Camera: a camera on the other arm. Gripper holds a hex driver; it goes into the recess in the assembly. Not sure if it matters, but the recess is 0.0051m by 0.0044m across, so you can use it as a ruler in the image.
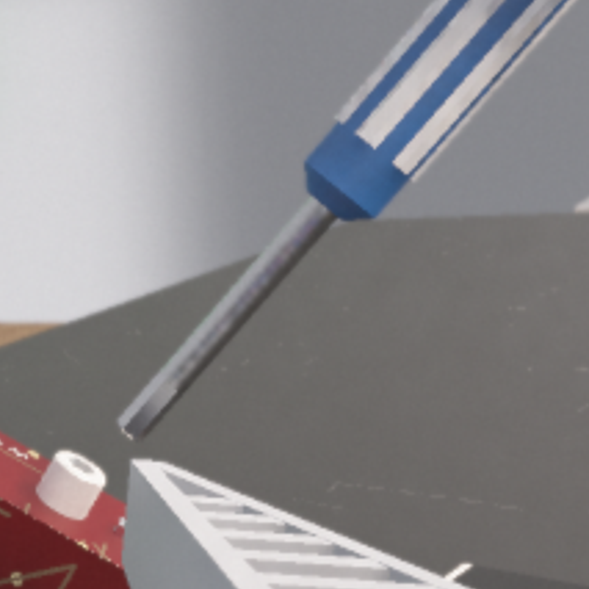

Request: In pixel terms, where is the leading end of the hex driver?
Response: [128, 432]
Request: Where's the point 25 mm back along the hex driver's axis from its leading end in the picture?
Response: [239, 304]
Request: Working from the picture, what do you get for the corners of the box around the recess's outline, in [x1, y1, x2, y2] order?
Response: [68, 457, 95, 474]
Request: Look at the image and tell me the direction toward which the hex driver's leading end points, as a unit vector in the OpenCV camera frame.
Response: [-0.61, 0.75, 0.24]
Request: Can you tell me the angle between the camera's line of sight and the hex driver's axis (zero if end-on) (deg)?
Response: 76
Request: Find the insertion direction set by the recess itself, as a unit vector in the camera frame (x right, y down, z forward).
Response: [-0.46, 0.85, 0.24]
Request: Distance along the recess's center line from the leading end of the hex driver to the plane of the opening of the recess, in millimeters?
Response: 8.9 mm
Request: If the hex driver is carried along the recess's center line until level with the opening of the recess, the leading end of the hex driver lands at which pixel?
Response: [99, 481]
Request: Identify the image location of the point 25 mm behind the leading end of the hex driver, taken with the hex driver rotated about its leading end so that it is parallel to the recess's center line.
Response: [213, 287]
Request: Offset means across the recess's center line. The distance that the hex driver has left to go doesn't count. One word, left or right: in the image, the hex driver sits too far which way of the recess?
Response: right
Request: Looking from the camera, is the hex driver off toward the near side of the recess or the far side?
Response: Near side
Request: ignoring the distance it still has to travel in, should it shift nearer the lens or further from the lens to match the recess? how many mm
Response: further from the lens, 2.1 mm
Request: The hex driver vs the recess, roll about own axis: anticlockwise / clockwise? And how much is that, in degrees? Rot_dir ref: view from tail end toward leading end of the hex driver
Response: Can't tell exactly from this view: somewhere between 27 degrees clockwise and 13 degrees anticlockwise. A closer look or another angle would help.
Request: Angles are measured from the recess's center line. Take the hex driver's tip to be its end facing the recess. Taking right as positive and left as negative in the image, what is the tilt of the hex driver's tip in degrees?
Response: -10°
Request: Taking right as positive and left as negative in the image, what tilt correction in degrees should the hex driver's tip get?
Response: 10°
